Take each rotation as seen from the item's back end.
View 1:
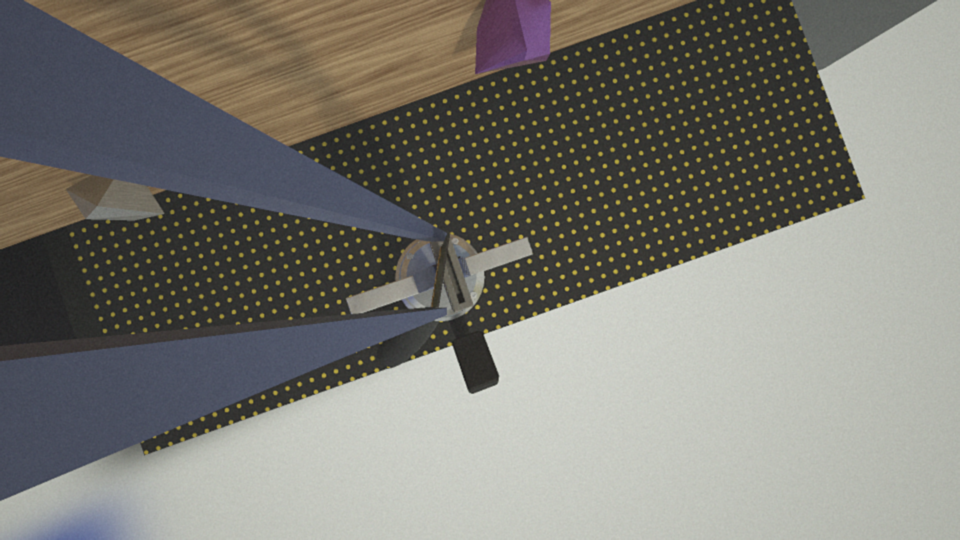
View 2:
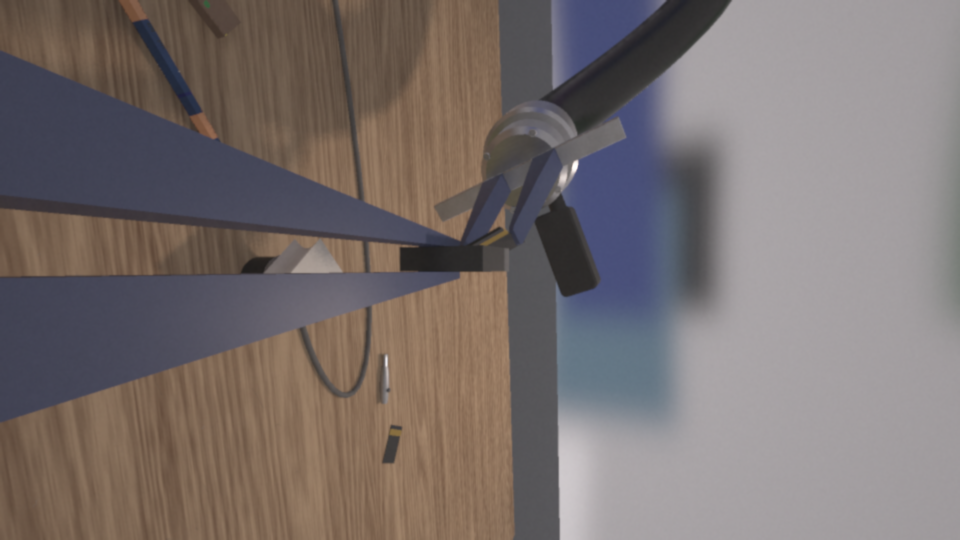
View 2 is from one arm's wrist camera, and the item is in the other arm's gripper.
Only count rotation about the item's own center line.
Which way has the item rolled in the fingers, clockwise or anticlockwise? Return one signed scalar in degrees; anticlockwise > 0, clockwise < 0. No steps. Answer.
-8.1
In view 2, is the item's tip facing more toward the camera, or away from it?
Toward
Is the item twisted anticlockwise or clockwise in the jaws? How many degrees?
8.1° clockwise
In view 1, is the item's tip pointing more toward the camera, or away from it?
Away
